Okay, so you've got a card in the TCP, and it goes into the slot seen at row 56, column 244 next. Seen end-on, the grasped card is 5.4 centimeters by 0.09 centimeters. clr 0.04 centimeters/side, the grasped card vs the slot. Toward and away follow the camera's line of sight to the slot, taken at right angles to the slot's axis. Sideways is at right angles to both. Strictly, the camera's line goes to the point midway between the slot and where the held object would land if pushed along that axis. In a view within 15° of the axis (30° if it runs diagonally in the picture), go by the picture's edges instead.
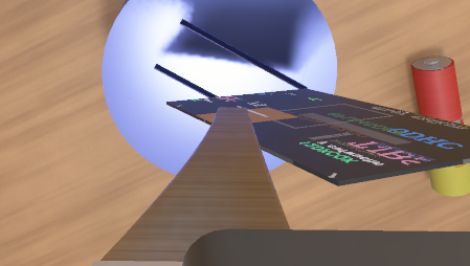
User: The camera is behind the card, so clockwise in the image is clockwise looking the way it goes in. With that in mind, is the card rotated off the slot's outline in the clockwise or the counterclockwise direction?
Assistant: It's rotated off in the counterclockwise direction.
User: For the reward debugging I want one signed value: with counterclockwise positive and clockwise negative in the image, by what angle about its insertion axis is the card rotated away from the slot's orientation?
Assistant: 28.8°
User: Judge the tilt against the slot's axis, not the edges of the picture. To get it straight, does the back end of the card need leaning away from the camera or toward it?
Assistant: Away from the camera
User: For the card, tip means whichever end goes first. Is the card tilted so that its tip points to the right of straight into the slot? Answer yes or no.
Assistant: no
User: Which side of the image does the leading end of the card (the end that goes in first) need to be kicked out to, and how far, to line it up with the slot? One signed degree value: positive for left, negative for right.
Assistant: -23.9°
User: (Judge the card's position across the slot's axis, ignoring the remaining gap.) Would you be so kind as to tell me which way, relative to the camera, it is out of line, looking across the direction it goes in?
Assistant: Away from the camera
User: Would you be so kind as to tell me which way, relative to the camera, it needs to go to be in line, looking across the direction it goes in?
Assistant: Toward the camera
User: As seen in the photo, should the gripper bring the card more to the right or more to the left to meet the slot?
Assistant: It should bring it more to the right.
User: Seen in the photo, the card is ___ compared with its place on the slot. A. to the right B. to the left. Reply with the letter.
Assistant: B
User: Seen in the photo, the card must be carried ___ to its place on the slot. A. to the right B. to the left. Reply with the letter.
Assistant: A
